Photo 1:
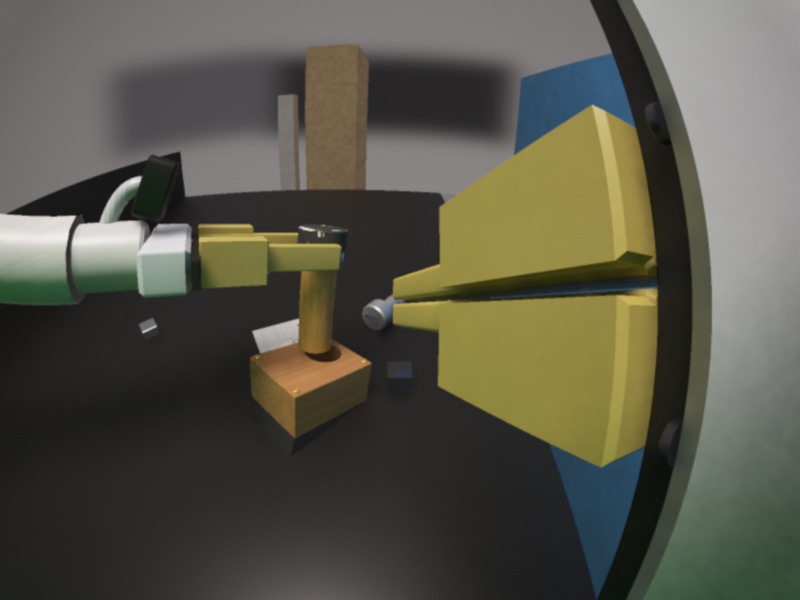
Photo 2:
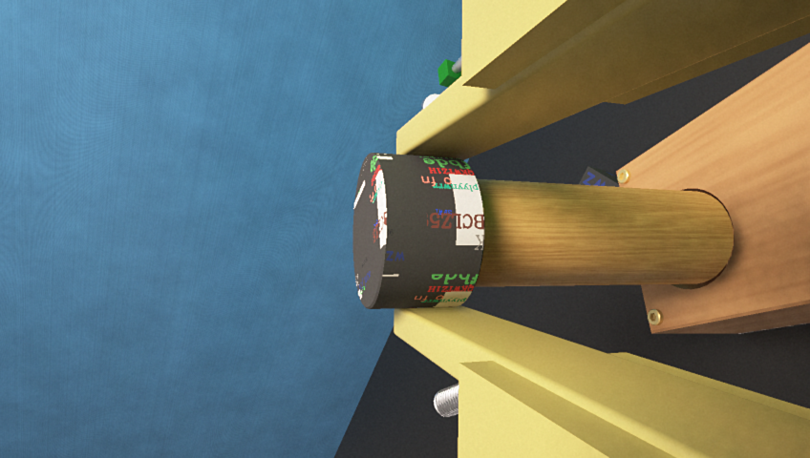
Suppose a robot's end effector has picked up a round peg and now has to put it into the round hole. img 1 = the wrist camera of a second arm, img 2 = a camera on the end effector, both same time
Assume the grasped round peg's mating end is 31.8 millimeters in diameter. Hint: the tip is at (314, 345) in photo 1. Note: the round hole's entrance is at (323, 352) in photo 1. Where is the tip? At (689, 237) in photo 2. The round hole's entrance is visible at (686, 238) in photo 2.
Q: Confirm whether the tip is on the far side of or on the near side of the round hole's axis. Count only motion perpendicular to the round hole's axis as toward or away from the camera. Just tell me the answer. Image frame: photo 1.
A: near side

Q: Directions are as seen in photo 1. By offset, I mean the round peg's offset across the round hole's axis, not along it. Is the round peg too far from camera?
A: No

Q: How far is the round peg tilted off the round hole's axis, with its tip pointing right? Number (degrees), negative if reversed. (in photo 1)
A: 1

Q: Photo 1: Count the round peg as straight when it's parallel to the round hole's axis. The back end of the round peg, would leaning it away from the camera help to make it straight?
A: No

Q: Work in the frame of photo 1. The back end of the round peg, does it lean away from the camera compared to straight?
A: Yes

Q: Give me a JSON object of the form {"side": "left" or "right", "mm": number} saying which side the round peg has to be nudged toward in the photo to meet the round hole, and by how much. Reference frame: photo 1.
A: {"side": "right", "mm": 9.1}
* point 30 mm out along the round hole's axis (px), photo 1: (325, 325)
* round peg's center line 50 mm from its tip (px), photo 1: (317, 296)
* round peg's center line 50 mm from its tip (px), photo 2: (563, 234)
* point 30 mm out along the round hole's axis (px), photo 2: (618, 234)
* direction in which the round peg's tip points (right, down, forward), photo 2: [0.96, 0.02, 0.28]
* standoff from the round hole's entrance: 9.1 mm
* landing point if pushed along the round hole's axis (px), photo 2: (710, 238)
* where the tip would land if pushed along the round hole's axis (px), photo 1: (313, 353)
